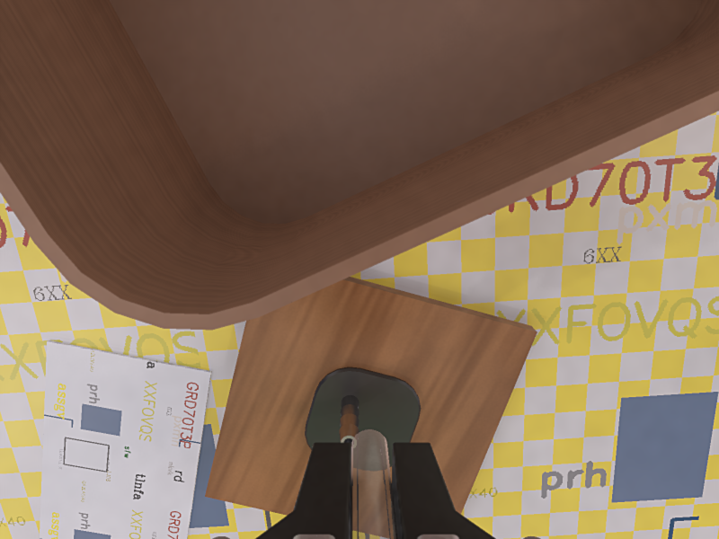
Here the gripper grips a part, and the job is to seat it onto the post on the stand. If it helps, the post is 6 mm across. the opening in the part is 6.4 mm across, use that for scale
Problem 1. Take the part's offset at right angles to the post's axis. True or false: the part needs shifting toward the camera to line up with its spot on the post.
False

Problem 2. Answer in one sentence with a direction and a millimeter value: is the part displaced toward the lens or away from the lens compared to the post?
It is displaced 9.2 mm toward the lens.

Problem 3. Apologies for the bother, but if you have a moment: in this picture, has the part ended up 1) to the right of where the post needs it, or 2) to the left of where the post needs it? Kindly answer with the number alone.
1

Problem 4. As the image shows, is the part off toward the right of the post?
Yes

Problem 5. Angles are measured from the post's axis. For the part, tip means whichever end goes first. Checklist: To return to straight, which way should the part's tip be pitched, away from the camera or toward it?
The tip should be pitched 2.6° toward the camera.

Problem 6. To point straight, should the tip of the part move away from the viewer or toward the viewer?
toward
